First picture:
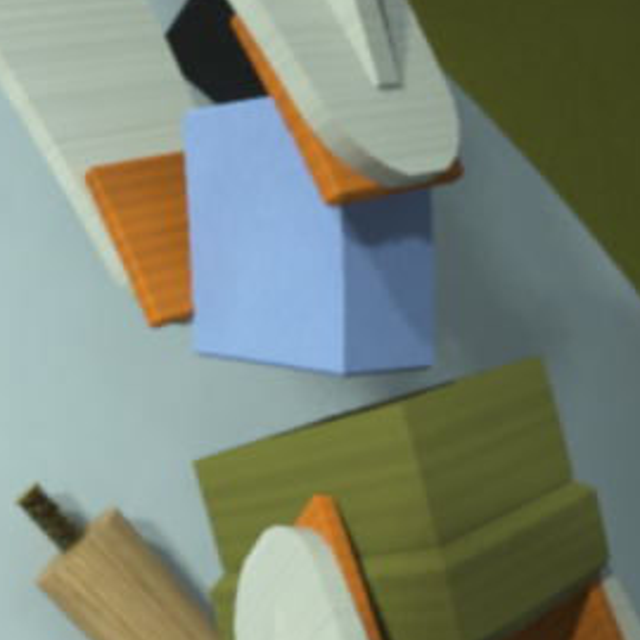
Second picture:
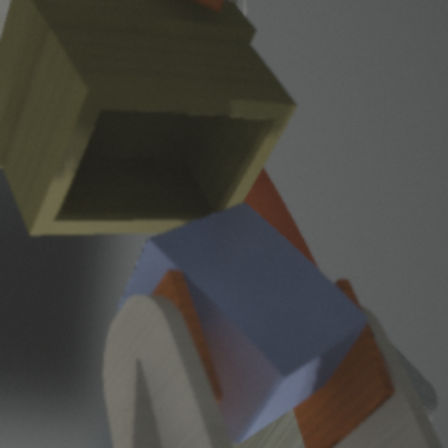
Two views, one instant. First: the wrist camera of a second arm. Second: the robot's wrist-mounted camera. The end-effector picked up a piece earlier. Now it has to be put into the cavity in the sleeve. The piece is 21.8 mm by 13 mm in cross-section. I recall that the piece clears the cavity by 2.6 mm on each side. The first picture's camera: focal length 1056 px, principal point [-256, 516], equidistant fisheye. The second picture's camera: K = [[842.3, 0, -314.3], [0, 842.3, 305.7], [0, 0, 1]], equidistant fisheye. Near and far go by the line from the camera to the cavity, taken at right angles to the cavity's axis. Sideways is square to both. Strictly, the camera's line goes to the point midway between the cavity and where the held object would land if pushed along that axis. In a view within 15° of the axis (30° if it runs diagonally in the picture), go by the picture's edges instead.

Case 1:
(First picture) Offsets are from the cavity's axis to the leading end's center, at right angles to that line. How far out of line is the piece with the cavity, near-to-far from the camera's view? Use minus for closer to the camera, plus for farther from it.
-10 mm
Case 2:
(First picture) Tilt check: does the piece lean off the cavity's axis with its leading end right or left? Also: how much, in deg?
19° left
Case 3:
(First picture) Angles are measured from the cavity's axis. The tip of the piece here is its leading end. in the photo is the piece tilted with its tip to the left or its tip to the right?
left
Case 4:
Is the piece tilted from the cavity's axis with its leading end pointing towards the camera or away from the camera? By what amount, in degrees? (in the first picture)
8° away
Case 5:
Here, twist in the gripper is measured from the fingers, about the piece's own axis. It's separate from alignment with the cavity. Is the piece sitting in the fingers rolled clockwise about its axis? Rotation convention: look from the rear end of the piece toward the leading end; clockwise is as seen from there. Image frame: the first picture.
No
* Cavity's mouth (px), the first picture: [362, 409]
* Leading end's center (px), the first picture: [310, 362]
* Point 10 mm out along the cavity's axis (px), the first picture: [334, 318]
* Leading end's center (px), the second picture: [181, 253]
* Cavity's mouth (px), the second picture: [166, 169]
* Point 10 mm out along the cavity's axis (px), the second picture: [197, 226]
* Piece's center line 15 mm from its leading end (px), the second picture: [255, 327]
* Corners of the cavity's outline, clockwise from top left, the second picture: [103, 112], [270, 122], [216, 217], [58, 218]
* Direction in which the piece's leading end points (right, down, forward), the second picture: [-0.37, -0.65, 0.66]
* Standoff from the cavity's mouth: 6 mm
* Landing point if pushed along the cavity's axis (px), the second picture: [164, 220]
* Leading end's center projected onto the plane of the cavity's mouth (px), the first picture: [328, 422]
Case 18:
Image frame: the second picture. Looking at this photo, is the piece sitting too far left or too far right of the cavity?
It's sitting too far left.
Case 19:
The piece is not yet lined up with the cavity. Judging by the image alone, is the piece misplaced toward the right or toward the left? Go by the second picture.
Toward the left
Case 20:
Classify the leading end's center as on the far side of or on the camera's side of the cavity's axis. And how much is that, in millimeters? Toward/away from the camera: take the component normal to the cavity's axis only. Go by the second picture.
10 mm to the far side
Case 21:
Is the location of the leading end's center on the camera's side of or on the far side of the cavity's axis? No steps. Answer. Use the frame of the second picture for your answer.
Far side
